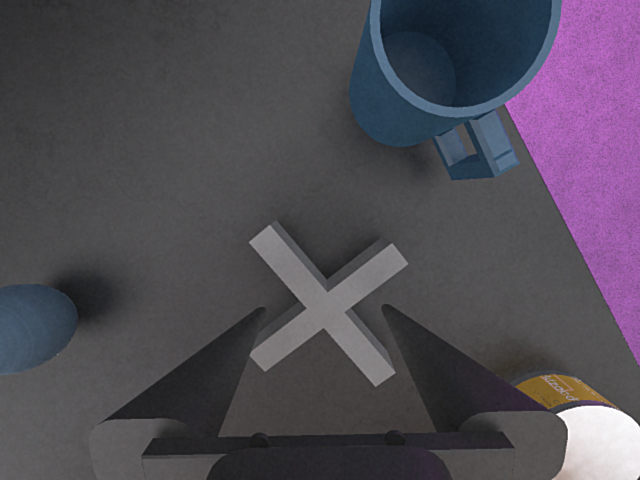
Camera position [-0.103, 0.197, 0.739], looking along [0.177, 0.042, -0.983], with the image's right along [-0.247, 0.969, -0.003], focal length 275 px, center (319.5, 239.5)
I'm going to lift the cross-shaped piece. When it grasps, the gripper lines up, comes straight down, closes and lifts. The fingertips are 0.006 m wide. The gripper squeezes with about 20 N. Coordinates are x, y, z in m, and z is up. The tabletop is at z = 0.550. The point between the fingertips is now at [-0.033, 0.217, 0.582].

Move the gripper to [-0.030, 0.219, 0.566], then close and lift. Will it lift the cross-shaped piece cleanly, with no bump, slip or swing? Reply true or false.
true
